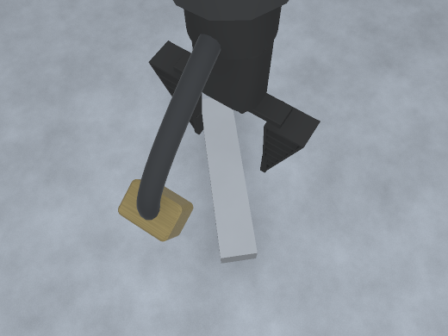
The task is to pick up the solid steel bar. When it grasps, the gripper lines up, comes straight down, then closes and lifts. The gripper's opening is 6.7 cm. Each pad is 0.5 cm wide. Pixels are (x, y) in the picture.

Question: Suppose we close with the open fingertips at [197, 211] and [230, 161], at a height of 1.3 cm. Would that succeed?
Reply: No.
